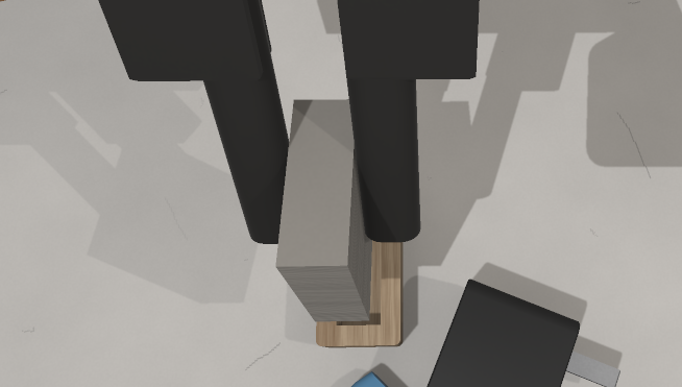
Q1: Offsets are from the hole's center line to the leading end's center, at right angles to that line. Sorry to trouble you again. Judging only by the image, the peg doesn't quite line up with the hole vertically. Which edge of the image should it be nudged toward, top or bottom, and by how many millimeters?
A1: Top, 2.0 mm

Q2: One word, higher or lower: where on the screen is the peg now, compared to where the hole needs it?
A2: lower

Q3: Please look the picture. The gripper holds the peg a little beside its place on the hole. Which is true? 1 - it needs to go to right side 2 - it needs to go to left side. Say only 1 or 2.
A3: 2

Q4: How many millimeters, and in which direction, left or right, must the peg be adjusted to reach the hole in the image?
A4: 0.9 mm, left

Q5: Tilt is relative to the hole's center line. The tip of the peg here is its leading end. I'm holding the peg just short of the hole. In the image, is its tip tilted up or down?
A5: Down
